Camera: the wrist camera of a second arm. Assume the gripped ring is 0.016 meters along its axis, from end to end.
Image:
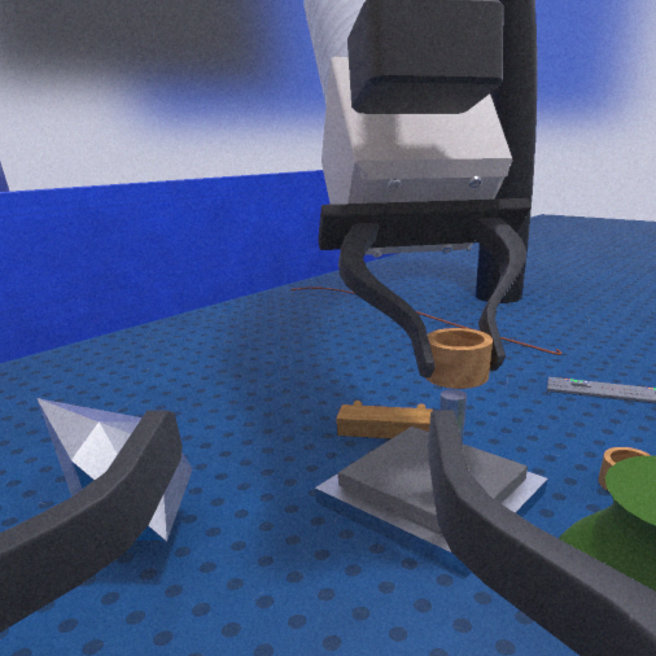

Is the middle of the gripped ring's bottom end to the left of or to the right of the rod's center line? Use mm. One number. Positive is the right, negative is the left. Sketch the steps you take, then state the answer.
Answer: Leading end at (456, 376), rod at (453, 394)
Gap along the axis ≈ 10.7 mm
Pushed straight on, it lands at (454, 400)
Its miss has a component of 1.0 px to the right
Scale that way ≈ 2.39 px/mm
Offset = 1.0 / 2.39 = 0.4 mm
Answer: +0.4
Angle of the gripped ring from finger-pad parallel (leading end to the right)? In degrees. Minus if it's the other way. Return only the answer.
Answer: 0
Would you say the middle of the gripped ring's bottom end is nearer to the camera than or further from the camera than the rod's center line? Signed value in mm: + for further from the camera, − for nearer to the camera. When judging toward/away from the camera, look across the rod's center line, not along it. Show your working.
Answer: Leading end at (456, 376), rod at (453, 394)
Gap along the axis ≈ 10.7 mm
Pushed straight on, it lands at (454, 400)
Its miss has a component of 5.5 px nearer to the camera
Scale that way ≈ 0.97 px/mm
Offset = 5.5 / 0.97 = 5.7 mm
Answer: -5.7
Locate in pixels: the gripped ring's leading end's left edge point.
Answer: (424, 374)
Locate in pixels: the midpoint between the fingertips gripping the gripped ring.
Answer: (463, 370)
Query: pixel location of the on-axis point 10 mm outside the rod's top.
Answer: (455, 372)
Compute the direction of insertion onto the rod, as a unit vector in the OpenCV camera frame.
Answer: [0.01, 0.86, 0.51]
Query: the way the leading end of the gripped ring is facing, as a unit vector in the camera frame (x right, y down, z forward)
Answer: [0.01, 0.86, 0.52]
